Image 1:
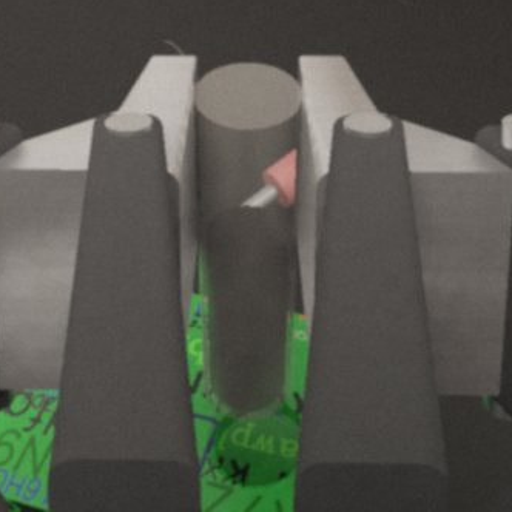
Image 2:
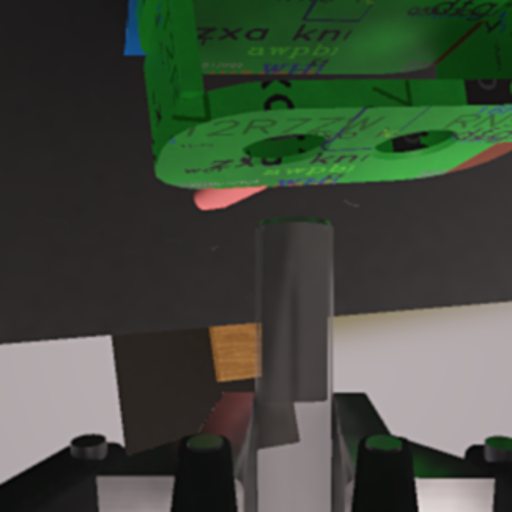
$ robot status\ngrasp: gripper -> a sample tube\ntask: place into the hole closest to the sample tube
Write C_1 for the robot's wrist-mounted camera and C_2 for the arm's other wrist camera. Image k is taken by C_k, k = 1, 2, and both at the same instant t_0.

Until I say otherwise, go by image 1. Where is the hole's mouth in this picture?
(258, 436)
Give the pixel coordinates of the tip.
(247, 384)
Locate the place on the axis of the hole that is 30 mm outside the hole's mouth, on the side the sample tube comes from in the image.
(230, 302)
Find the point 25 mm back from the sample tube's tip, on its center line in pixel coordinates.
(247, 260)
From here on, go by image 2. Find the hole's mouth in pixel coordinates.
(284, 150)
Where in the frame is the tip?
(294, 222)
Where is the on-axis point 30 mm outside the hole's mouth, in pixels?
(308, 327)
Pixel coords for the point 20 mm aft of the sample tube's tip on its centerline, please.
(294, 342)
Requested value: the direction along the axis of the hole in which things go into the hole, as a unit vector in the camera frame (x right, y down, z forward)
[-0.13, -0.99, 0.06]
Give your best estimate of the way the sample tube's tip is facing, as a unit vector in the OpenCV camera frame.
[0.00, -1.00, 0.04]
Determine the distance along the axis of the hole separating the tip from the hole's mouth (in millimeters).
12.4
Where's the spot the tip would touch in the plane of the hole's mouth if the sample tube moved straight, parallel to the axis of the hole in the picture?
(284, 150)
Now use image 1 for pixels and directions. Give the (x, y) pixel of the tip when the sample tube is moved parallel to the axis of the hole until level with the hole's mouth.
(258, 436)
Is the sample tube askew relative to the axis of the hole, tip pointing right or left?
Left
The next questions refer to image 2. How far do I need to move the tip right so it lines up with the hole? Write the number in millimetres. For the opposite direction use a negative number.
-0.1
